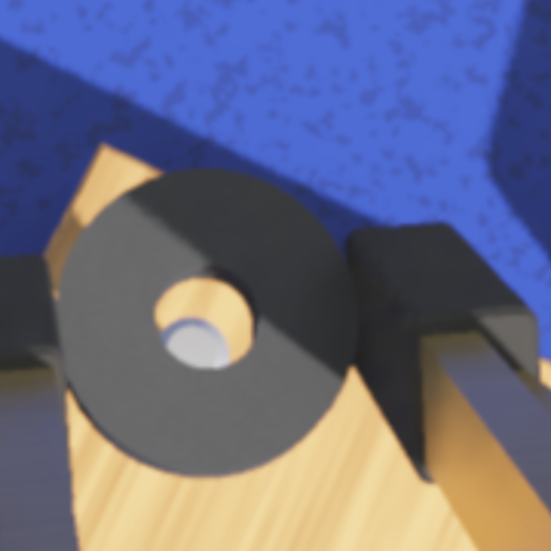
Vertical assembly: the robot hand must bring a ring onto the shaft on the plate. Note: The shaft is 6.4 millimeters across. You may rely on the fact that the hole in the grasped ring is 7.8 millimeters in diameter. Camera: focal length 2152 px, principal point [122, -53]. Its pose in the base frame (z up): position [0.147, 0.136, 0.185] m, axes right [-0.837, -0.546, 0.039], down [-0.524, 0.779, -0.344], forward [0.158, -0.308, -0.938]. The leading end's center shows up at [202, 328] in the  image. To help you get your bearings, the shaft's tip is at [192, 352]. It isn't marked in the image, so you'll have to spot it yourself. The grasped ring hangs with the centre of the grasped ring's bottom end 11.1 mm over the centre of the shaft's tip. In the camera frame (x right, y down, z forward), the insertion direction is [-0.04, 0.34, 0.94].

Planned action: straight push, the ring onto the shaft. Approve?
Yes. It's lined up and straight, so slide it straight on.
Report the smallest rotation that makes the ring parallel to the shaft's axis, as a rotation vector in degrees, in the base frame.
[0, 0, 0]
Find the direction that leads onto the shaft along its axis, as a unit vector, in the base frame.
[0.00, 0.00, -1.00]
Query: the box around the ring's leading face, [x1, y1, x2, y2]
[55, 185, 349, 479]
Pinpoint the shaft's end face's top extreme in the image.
[192, 326]
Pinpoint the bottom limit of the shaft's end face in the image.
[192, 378]
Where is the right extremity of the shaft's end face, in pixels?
[218, 352]
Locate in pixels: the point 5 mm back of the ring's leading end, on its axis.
[206, 317]
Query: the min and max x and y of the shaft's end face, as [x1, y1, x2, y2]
[166, 326, 218, 378]
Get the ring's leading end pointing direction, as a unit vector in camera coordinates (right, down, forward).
[-0.04, 0.34, 0.94]
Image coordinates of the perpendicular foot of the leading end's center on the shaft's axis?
[202, 328]
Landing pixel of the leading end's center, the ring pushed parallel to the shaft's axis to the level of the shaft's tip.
[192, 352]
